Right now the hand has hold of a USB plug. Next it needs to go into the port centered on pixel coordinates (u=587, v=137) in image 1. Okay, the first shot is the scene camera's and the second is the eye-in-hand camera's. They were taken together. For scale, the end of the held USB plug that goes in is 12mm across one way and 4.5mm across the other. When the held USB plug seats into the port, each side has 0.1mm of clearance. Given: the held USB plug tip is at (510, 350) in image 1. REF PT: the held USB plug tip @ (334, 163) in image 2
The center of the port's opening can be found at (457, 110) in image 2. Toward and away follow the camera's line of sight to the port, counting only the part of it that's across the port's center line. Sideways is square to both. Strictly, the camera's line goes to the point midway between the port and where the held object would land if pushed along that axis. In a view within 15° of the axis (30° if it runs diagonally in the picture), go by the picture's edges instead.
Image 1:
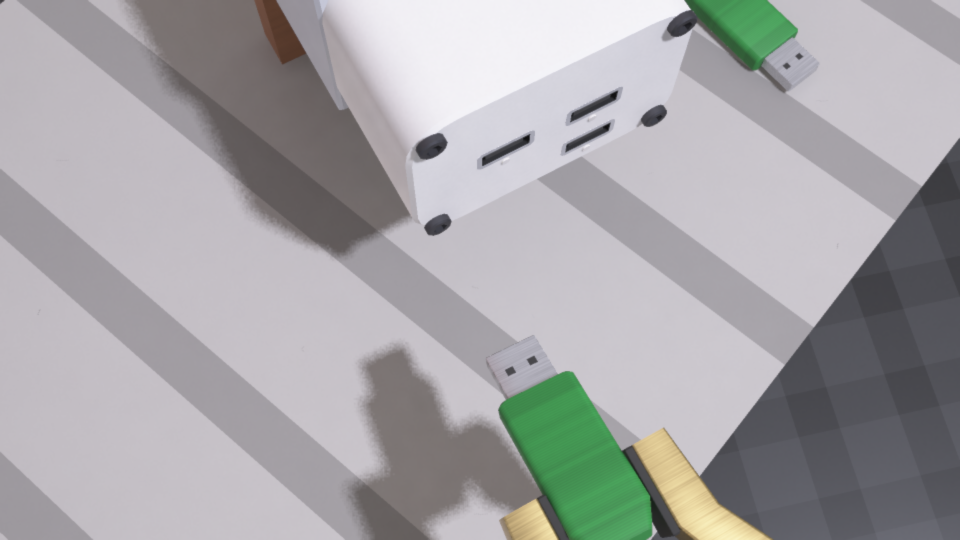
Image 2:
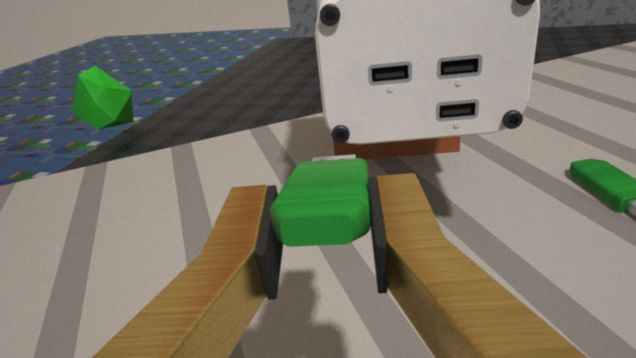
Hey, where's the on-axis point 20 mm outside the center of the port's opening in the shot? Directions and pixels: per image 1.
(631, 204)
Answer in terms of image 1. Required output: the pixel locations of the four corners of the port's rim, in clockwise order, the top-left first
(566, 144), (610, 121), (608, 131), (564, 153)
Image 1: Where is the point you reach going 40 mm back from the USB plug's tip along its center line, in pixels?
(599, 503)
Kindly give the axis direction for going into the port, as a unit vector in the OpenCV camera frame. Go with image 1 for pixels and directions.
[-0.48, -0.82, 0.31]
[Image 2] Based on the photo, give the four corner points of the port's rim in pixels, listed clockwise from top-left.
(439, 105), (475, 102), (474, 115), (439, 118)
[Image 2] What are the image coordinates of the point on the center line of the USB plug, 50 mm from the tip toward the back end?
(316, 230)
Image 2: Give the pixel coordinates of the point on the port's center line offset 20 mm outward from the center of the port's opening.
(472, 133)
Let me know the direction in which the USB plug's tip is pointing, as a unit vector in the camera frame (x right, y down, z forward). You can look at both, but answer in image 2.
[0.10, -0.26, 0.96]
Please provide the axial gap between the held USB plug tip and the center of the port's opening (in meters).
0.0377 m
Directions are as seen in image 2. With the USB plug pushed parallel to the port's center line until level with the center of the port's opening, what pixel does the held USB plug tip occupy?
(334, 114)
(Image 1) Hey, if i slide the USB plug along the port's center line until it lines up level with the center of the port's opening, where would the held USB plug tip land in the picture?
(429, 212)
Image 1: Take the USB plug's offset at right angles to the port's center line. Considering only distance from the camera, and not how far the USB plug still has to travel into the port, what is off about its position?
It is too close to the camera
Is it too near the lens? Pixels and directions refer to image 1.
Yes
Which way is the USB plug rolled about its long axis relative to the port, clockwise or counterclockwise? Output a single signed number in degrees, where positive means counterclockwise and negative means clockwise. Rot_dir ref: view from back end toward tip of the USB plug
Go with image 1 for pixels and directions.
0
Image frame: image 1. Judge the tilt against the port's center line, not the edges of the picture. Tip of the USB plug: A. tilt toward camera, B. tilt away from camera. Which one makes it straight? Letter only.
A
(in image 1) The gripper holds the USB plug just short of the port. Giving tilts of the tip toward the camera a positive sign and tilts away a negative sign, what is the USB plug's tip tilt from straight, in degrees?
-15°
